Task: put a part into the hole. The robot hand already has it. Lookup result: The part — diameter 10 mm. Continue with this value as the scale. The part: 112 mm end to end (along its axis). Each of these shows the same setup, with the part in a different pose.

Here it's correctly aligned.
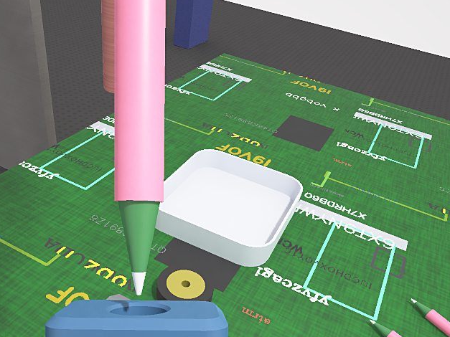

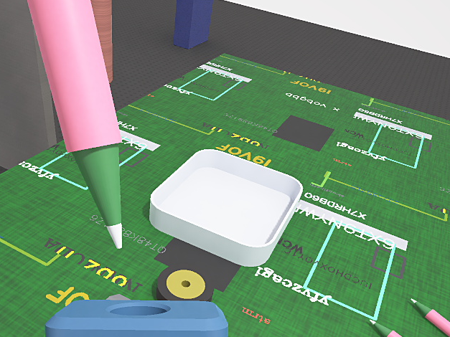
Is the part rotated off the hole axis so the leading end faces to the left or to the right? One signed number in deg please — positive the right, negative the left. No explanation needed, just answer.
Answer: +13
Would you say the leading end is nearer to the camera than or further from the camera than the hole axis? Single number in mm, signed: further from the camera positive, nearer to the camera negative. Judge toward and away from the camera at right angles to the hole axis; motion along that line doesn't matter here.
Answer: -4.3
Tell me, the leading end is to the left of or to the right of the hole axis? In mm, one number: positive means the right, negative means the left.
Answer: -3.9
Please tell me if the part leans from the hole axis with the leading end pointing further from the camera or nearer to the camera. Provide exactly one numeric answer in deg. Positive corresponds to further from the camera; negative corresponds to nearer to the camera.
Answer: +11
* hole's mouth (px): [138, 308]
